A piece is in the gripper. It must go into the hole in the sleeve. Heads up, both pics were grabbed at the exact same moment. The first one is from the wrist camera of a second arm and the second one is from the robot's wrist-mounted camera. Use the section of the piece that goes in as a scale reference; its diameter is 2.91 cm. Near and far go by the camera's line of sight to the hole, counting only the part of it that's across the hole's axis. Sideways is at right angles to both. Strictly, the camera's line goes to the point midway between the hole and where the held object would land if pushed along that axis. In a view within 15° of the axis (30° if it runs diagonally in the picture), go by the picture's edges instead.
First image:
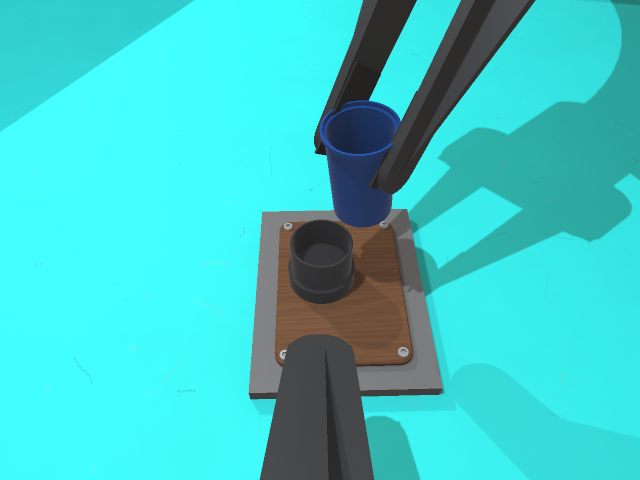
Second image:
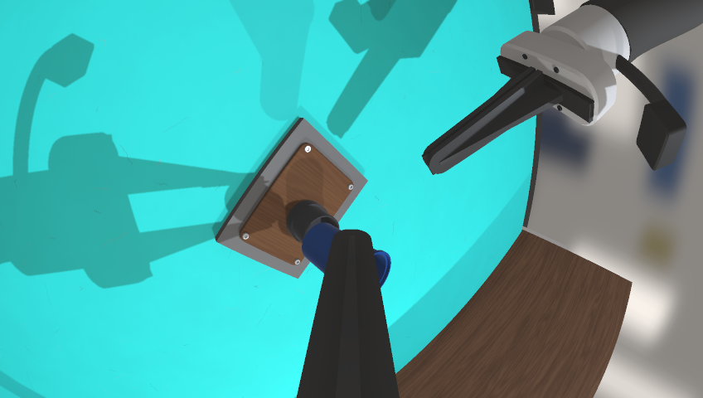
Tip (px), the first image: [362, 204]
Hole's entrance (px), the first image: [321, 242]
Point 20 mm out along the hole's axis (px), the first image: [321, 216]
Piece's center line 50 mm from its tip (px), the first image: [360, 127]
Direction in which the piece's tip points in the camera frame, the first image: [0.09, 0.58, 0.81]
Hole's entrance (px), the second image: [322, 234]
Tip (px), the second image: [319, 241]
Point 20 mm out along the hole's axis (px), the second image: [335, 245]
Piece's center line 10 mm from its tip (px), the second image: [328, 248]
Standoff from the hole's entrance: 25.8 mm
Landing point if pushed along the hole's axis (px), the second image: [303, 226]
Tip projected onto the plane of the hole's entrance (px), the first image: [359, 237]
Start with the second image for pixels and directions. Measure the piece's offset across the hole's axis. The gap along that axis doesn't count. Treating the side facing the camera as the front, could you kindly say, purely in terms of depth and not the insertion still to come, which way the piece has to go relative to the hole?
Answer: Toward the back
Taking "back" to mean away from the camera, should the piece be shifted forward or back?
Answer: back
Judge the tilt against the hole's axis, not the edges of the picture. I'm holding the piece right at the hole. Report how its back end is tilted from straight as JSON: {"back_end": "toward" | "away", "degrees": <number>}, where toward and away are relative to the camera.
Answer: {"back_end": "away", "degrees": 4.4}
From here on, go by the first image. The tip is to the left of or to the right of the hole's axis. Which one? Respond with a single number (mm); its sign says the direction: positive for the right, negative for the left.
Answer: 20.3
